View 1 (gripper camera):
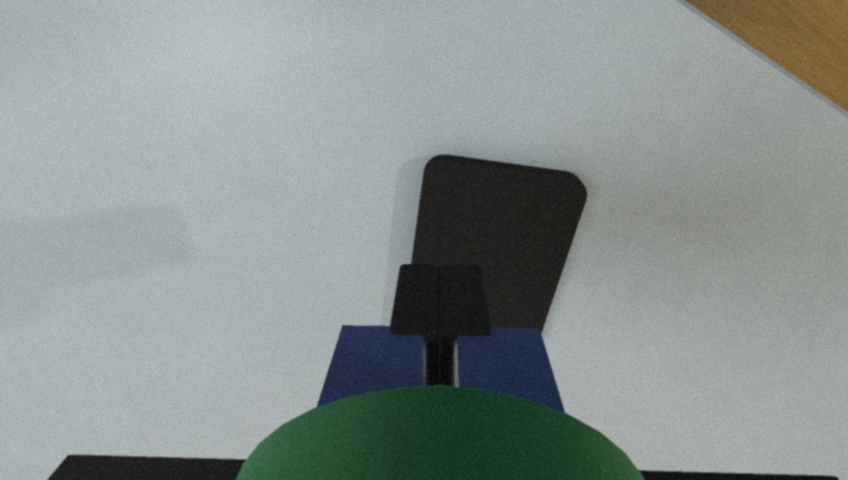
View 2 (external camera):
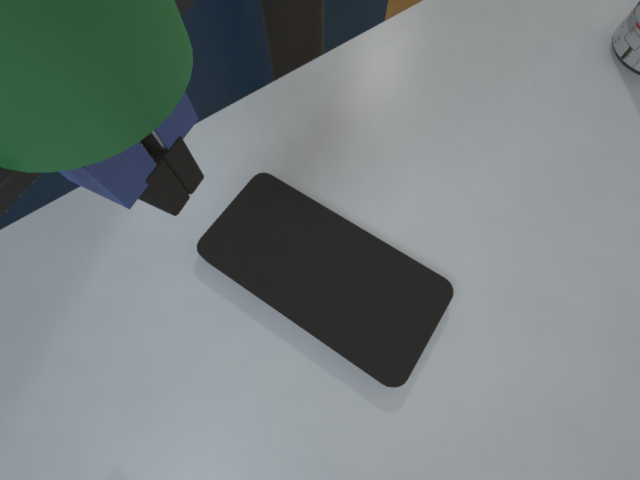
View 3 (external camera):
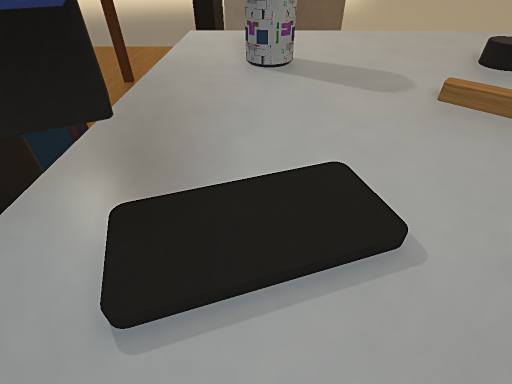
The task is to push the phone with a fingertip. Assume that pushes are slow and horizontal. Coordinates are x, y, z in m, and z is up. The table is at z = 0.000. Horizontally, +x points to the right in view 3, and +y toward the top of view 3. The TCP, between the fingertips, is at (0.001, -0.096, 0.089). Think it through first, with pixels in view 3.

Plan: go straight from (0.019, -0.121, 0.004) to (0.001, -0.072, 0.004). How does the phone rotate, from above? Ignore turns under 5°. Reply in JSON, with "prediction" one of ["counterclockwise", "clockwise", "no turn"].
Center of mass: (254, 224)
Path: (169, 364) to (155, 254)
Looking along the push, its line passes 0.052 m left of the center of mass.
Pushing on the left turns it clockwise.
Answer: {"prediction": "clockwise"}
